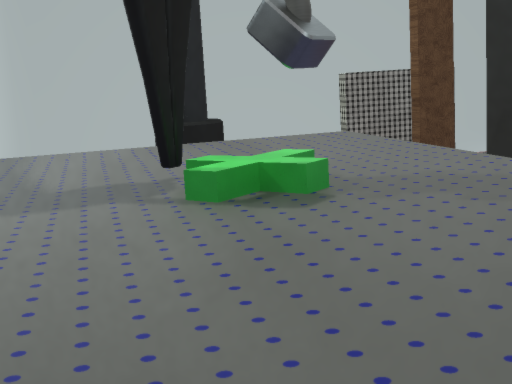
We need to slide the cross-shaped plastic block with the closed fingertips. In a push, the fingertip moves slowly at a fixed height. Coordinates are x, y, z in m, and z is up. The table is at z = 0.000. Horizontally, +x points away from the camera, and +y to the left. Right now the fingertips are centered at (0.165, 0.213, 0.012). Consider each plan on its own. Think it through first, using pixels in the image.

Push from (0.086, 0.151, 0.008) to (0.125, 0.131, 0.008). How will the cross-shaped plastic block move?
Center of mass: (254, 173)
Path: (260, 184) to (290, 173)
Looking along the push, its line passes 0.022 m right of the center of mass.
Pushing on the right turns it counterclockwise.
Answer: It slides, and turns counterclockwise by about 30° (seen from above).

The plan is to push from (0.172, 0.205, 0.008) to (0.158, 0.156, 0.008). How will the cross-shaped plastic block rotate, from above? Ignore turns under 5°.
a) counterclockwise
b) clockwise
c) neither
Center of mass: (254, 173)
Path: (184, 170) to (252, 169)
Looking along the push, its line passes 0.028 m left of the center of mass.
Pushing on the left turns it clockwise.
Answer: b
